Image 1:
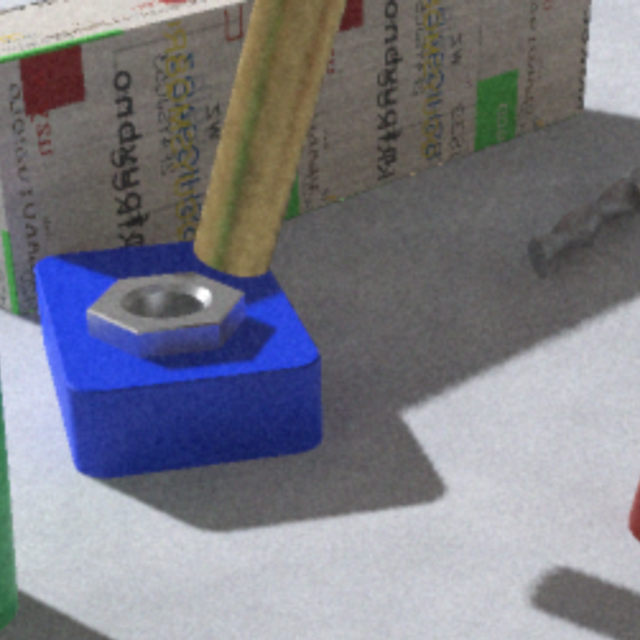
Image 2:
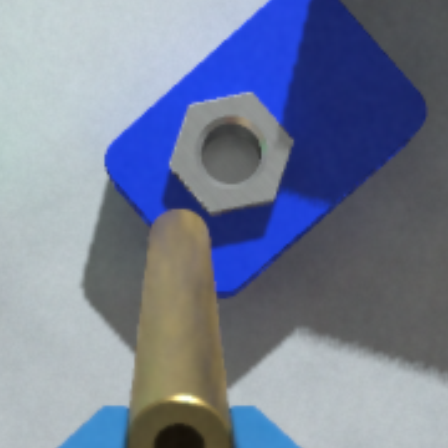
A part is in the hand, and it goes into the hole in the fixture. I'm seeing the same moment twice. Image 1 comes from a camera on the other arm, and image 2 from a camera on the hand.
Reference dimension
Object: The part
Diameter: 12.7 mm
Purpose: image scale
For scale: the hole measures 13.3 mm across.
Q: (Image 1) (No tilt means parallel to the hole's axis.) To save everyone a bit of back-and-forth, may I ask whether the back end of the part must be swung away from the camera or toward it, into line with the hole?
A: Away
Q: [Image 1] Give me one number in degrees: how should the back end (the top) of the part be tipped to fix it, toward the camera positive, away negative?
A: -9°
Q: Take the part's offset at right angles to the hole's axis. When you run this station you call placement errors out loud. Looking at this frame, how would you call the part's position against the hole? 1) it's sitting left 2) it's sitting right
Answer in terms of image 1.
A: 2
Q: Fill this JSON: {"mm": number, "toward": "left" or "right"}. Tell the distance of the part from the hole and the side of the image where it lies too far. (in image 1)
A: {"mm": 11, "toward": "right"}
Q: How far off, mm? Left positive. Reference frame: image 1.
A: -11 mm
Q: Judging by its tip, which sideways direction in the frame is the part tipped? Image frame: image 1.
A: Left
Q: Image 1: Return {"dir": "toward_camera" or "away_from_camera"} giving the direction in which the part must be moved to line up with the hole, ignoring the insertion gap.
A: {"dir": "away_from_camera"}
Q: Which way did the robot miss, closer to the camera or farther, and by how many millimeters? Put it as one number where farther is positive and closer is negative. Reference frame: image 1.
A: -20 mm
